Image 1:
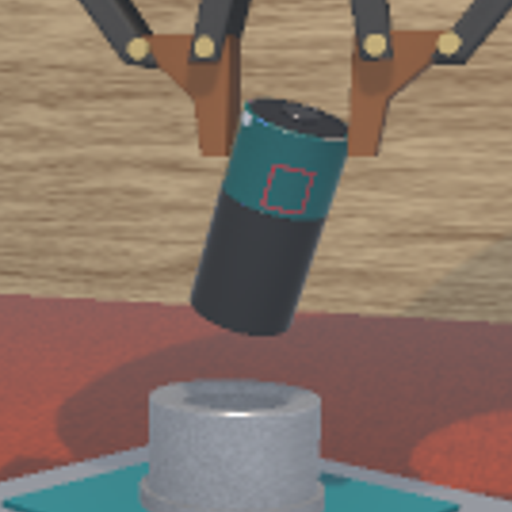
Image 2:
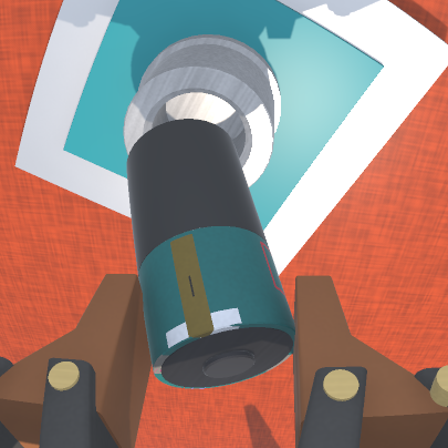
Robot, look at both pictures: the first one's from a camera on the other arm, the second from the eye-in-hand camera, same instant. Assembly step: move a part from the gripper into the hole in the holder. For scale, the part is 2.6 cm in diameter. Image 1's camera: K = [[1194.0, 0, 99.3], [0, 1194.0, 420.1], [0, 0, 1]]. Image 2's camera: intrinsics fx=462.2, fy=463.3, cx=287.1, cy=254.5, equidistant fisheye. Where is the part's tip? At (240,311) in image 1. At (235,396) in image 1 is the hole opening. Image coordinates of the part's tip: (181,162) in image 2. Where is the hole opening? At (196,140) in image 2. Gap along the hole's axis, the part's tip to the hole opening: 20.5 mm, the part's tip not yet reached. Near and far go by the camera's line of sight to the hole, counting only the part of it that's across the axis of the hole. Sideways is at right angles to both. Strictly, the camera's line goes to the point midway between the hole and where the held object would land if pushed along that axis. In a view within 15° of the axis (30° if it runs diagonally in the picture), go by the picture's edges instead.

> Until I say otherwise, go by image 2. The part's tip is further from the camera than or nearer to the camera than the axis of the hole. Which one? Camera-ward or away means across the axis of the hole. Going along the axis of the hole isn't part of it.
Nearer
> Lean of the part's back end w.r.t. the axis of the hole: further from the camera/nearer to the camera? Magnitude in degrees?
Further, 8 degrees
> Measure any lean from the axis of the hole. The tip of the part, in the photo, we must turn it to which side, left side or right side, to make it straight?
right
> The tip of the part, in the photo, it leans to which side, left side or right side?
left
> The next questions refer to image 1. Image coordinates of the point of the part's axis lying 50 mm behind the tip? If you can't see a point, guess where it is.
(299,117)
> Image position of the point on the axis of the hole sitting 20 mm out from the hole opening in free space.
(237,316)
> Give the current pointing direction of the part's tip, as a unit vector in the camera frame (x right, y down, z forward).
[-0.21, 0.83, 0.52]
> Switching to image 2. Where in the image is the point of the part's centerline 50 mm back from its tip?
(228,361)
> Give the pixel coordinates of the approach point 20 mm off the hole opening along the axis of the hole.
(184,177)
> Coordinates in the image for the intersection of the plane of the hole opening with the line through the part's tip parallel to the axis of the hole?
(194,125)
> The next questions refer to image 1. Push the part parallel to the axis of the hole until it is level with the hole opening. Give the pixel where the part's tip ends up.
(237,392)
